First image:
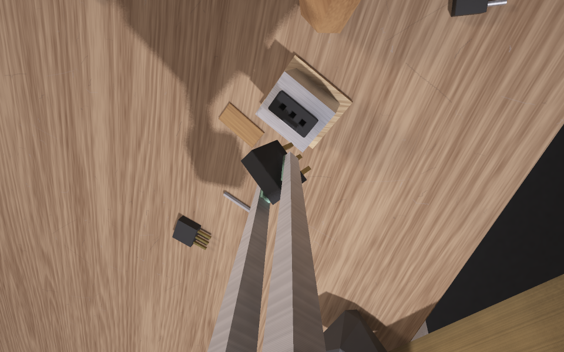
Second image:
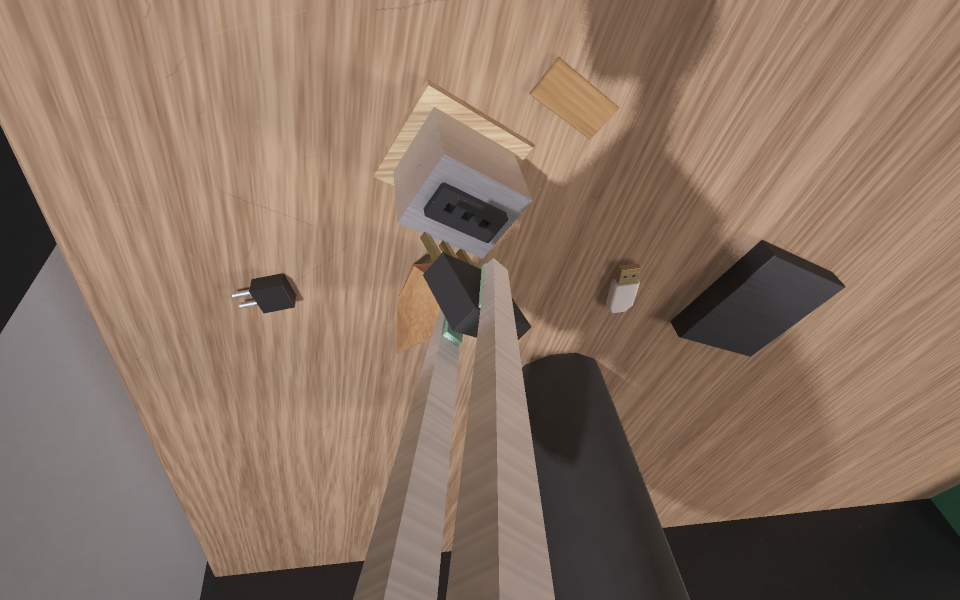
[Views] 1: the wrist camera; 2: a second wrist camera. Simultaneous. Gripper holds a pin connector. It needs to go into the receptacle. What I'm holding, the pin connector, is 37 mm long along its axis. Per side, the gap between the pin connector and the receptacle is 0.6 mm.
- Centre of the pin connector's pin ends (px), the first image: [299, 156]
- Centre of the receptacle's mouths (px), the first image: [292, 114]
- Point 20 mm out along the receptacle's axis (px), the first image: [284, 121]
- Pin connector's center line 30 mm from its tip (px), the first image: [270, 173]
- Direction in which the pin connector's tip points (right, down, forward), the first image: [0.50, -0.30, 0.81]
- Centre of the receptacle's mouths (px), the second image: [467, 217]
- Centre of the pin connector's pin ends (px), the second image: [443, 244]
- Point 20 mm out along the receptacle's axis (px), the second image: [475, 251]
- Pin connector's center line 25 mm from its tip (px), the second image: [476, 299]
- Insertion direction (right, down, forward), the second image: [-0.17, -0.72, 0.67]
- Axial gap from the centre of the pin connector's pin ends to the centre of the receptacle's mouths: 32.2 mm
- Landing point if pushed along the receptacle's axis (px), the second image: [433, 185]
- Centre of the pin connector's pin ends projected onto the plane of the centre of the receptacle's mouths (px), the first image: [309, 140]

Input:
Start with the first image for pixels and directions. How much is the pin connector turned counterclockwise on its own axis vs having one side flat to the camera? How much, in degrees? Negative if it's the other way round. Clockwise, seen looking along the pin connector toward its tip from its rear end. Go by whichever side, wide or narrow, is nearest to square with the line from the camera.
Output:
8

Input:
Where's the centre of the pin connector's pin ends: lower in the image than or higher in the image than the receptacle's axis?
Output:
Lower

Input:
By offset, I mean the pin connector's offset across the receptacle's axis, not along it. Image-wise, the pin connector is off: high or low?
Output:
Low

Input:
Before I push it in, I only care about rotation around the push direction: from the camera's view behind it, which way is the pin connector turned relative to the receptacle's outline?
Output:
Clockwise

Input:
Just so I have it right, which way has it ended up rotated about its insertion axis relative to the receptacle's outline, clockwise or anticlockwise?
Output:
Clockwise

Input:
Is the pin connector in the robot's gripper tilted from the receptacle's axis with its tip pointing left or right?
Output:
Right

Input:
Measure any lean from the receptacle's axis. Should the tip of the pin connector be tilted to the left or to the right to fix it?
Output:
The tip should be tilted to the left.
